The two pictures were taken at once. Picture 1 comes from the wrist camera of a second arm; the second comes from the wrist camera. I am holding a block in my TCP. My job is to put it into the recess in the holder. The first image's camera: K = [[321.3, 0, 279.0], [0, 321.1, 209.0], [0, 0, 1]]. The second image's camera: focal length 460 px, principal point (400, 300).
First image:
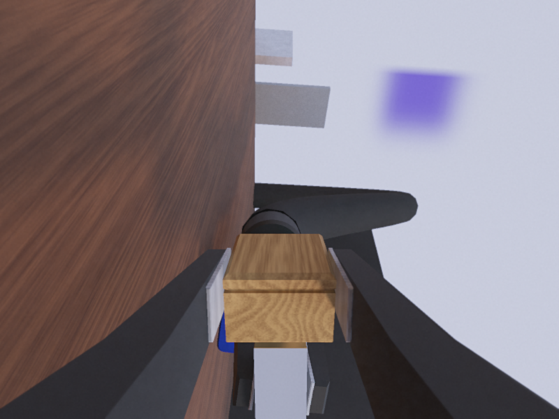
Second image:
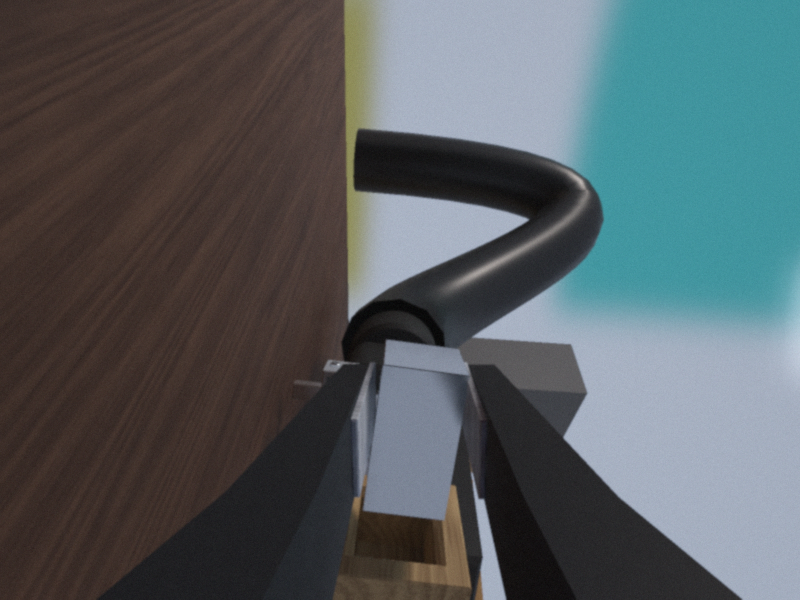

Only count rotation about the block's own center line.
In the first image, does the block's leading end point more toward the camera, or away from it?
Toward
